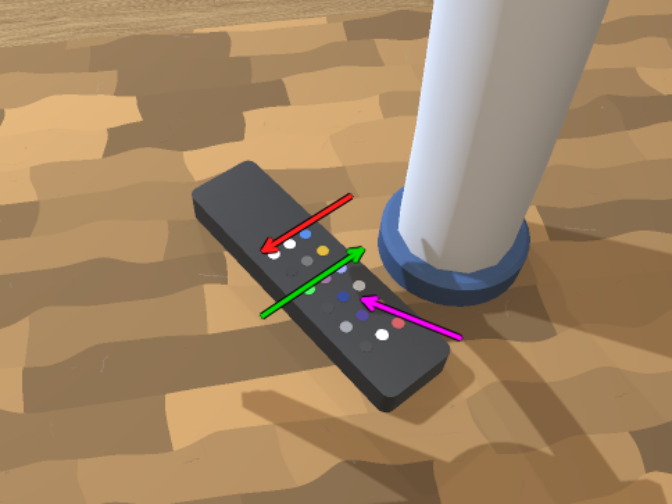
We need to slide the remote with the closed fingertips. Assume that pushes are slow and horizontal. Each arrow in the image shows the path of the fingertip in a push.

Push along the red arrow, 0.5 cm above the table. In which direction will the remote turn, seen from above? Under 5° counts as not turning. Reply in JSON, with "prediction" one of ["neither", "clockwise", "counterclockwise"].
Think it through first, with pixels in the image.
The push goes from [350, 196] to [263, 250].
In the image, it goes mostly left.
The center of mass is at [310, 275].
The push's line passes above the center of mass.
Pushing left, above the center of mass, turns it counterclockwise.
Answer: {"prediction": "counterclockwise"}
